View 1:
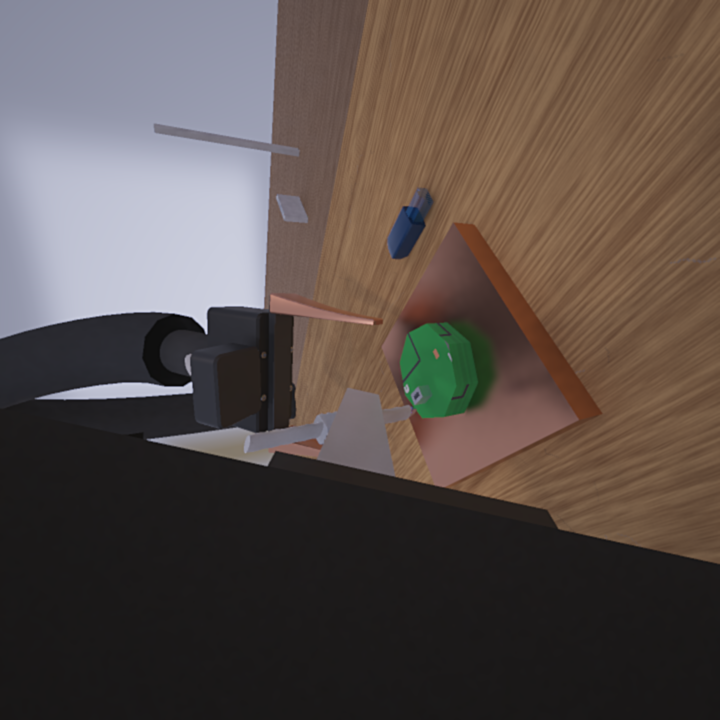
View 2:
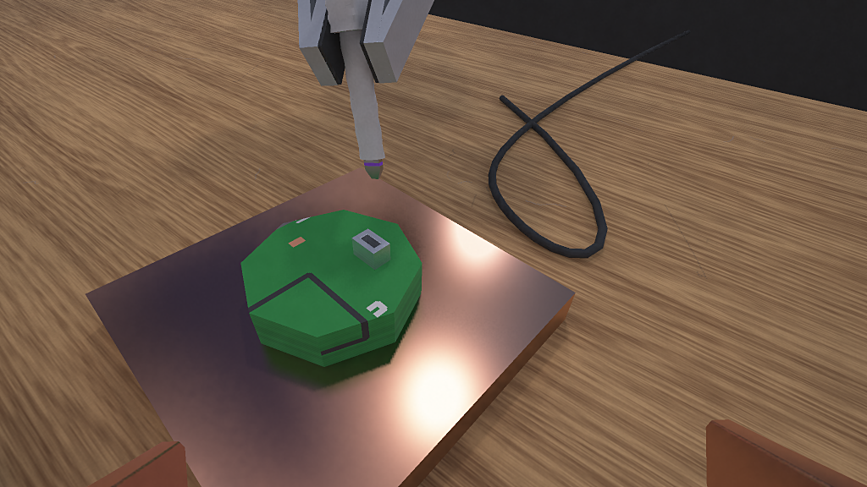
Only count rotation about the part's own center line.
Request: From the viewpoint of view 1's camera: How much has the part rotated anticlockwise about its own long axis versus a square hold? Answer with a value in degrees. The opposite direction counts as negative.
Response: -14.6
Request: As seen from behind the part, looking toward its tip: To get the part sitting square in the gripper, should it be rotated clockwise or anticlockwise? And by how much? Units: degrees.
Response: 14.6 degrees anticlockwise
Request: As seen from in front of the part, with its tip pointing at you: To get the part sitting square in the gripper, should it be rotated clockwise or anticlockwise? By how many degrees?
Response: 14.6 degrees clockwise
